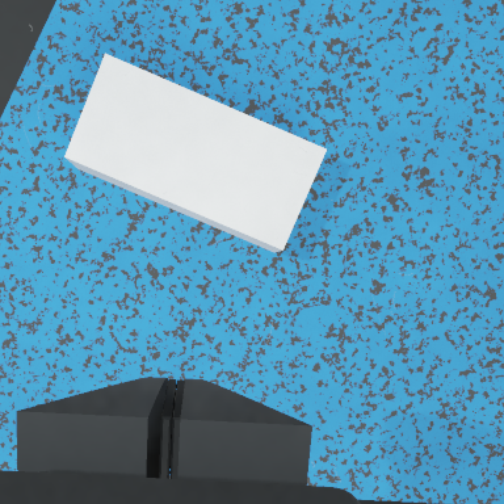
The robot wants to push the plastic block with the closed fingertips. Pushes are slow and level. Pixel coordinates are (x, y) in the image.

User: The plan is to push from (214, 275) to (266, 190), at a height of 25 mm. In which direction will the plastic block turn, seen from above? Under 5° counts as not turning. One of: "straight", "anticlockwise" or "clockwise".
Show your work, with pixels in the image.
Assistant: In the image, it goes mostly up.
The center of mass is at (195, 159).
The push's line passes right of the center of mass.
Pushing up, right of the center of mass, turns it counterclockwise.
Answer: anticlockwise
